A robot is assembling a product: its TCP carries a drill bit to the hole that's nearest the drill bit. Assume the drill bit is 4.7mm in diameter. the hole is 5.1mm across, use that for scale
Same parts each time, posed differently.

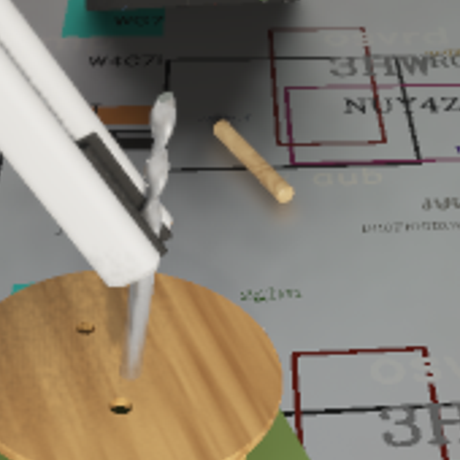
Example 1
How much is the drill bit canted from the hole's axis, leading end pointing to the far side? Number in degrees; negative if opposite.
0
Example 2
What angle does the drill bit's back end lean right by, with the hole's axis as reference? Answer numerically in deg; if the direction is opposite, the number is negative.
0
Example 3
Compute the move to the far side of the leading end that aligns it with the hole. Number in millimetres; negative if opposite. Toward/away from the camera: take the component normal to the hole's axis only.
1.6

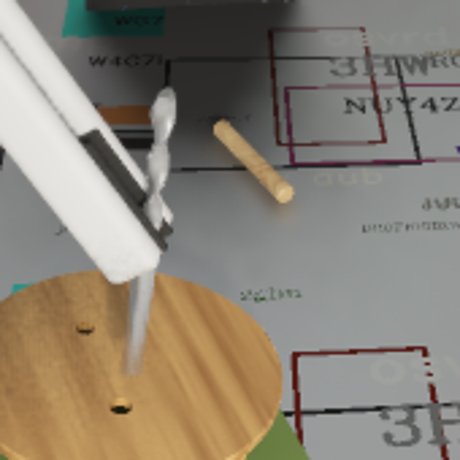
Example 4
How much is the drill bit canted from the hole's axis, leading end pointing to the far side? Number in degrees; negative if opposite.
0
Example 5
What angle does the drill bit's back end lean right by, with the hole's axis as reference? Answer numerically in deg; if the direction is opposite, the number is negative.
0
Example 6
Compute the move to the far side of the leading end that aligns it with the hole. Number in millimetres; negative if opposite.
-0.2
